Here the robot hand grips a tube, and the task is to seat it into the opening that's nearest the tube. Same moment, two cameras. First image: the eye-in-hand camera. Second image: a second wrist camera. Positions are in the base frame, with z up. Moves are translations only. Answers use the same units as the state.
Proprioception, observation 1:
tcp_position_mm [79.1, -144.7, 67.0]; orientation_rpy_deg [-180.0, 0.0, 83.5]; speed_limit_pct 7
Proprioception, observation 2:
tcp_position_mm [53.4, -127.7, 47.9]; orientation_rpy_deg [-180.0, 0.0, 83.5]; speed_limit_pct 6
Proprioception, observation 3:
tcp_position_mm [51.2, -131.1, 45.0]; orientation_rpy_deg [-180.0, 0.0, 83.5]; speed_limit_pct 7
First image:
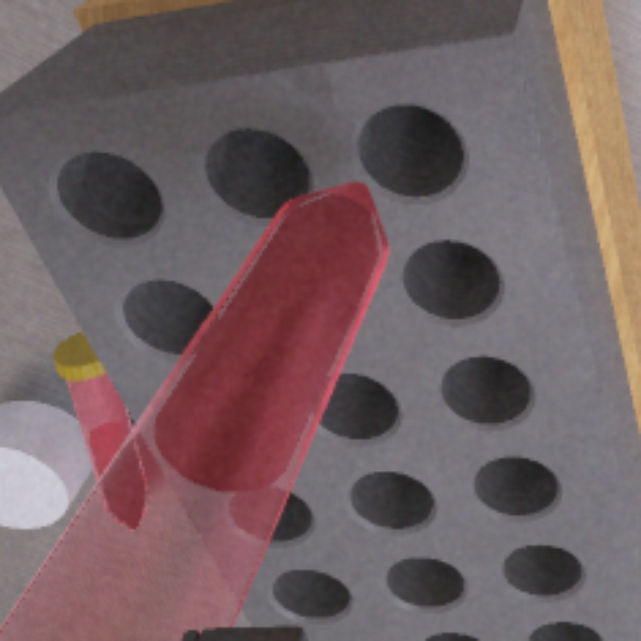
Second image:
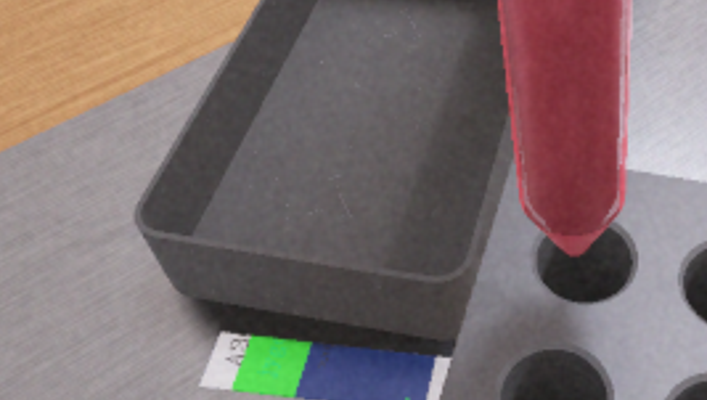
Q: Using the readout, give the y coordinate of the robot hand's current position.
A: -131.1 mm

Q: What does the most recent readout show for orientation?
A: [-180.0, 0.0, 83.5]

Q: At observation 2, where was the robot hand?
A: [53.4, -127.7, 47.9]
